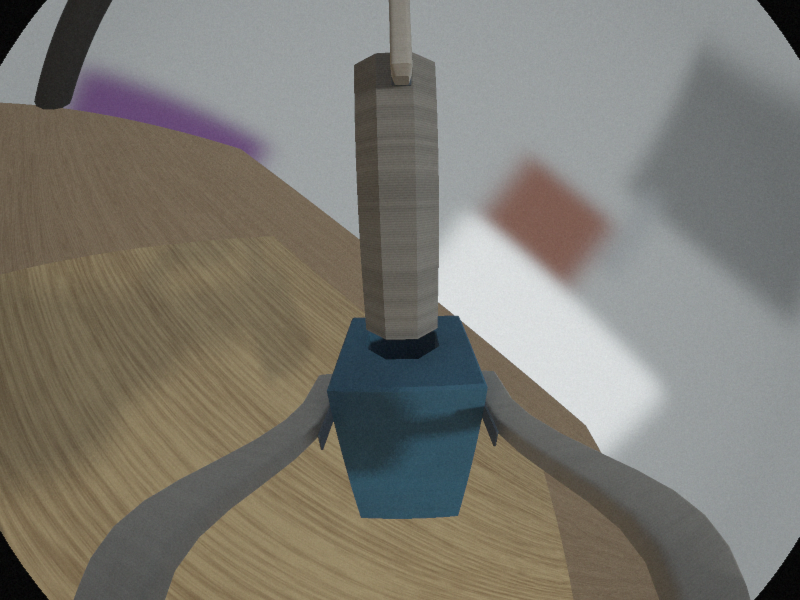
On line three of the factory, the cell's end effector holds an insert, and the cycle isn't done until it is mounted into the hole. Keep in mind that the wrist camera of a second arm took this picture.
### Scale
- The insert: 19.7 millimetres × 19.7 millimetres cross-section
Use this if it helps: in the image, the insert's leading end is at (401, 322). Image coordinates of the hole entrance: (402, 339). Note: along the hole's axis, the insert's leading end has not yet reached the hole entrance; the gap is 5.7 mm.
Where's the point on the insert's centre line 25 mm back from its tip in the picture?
(399, 235)

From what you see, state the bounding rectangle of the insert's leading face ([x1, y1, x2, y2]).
[366, 308, 436, 339]

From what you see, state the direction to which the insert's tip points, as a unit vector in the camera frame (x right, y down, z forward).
[0.03, 0.93, 0.37]

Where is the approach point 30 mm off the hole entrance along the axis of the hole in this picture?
(399, 237)

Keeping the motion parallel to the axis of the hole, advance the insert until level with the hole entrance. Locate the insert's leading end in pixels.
(402, 339)
